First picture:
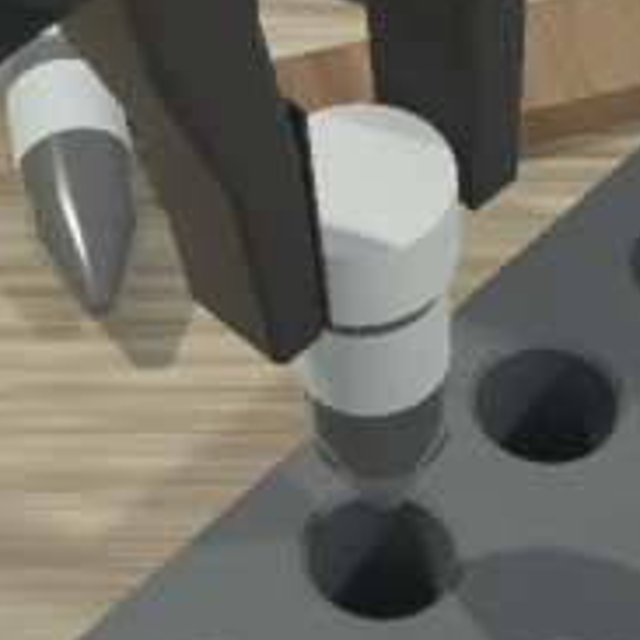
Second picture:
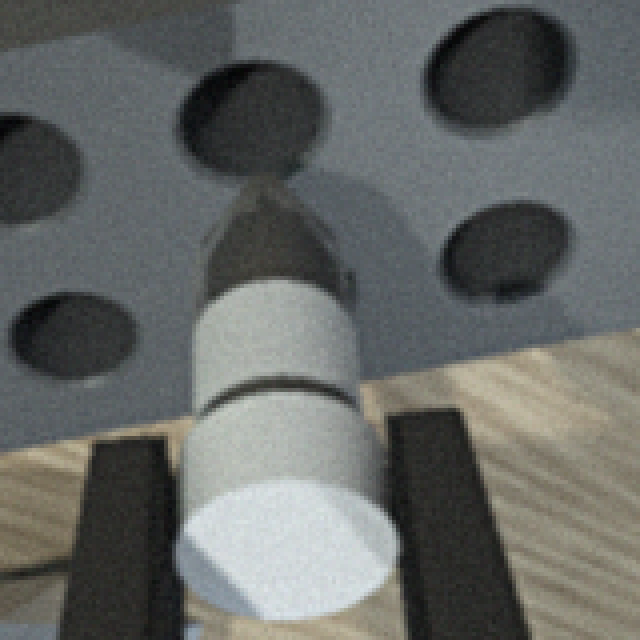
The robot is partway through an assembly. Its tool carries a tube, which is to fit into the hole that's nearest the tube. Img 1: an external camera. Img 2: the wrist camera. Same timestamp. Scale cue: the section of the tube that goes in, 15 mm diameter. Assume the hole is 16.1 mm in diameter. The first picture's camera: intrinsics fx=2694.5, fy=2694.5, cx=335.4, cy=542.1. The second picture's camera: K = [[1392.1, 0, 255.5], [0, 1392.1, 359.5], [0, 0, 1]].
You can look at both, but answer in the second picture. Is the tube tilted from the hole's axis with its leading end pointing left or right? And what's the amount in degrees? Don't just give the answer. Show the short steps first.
Leading end at (264, 186)
30 mm back along its center line: (276, 384)
If it were straight, that would be at (303, 394)
The difference has a component of 24.4 px left
At about 10.92 px/mm, that's 24.4 / 10.92 = 2.2 mm
Its back end leans asin(2.2 / 30) = 4° that way, so its leading end points right
So: right, 4°
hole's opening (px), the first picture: (382, 552)
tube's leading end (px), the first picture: (386, 494)
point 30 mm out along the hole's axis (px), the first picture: (394, 382)
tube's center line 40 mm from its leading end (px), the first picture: (362, 248)
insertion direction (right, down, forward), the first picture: [-0.03, 0.56, 0.83]
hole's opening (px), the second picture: (252, 126)
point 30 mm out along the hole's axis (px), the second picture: (287, 314)
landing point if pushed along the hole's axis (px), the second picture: (253, 125)
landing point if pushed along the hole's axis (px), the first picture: (382, 551)
